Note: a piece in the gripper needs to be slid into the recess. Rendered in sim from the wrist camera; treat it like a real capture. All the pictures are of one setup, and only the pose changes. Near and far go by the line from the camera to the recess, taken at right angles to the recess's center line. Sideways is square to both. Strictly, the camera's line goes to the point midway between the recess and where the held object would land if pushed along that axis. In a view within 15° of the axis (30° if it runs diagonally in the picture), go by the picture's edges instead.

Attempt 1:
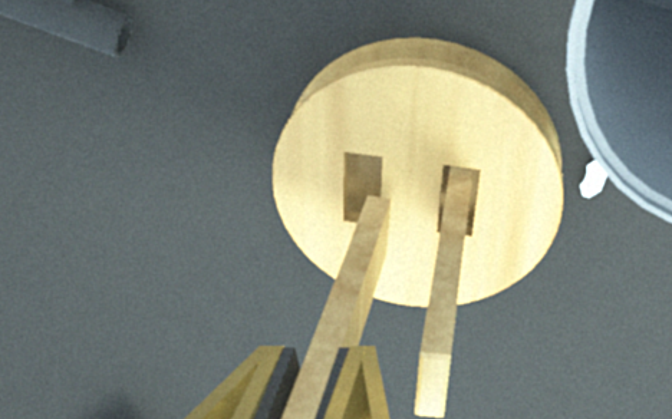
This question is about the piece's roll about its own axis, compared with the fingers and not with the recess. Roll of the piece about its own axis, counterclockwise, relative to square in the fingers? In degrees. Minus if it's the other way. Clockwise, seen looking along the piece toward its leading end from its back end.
-11
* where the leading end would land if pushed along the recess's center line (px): [380, 213]

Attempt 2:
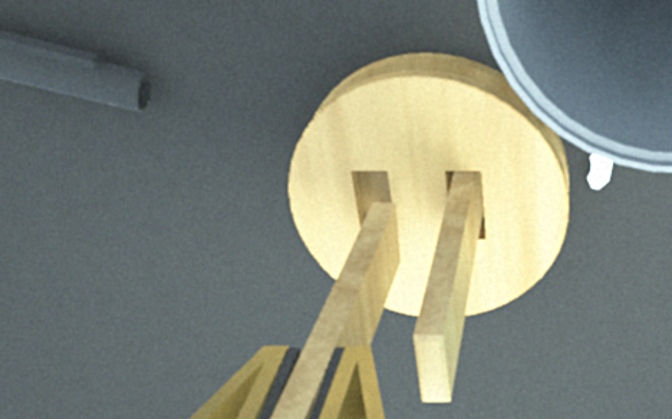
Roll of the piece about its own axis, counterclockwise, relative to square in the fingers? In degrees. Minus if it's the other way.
-2
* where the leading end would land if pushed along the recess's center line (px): [394, 212]

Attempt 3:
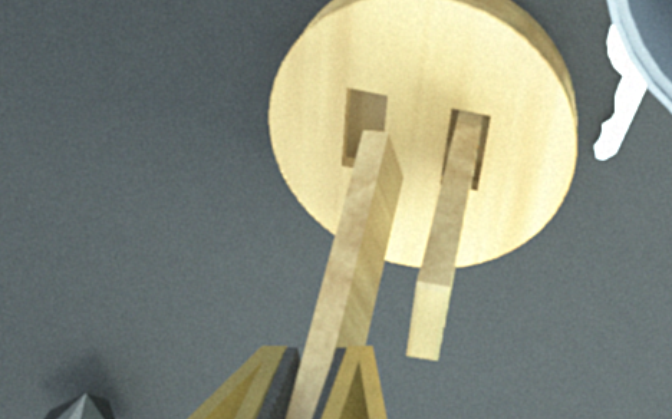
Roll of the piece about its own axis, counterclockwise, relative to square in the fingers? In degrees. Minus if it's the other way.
1
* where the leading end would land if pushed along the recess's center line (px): [390, 138]

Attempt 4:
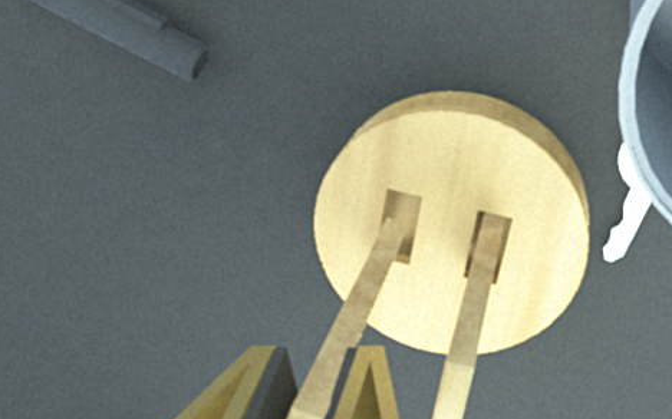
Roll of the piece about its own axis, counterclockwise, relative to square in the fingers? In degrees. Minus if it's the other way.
-25
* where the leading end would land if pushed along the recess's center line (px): [393, 233]

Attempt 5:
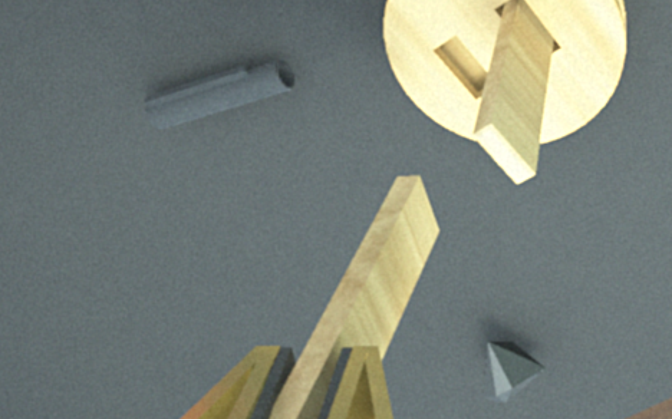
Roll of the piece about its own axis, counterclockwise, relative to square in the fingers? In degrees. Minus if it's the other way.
10
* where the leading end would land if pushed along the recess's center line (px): [461, 63]

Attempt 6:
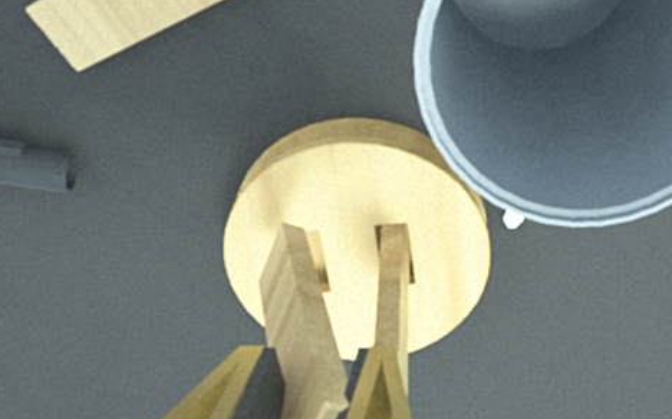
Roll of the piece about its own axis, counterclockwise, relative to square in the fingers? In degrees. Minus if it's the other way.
-28
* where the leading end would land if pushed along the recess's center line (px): [289, 217]
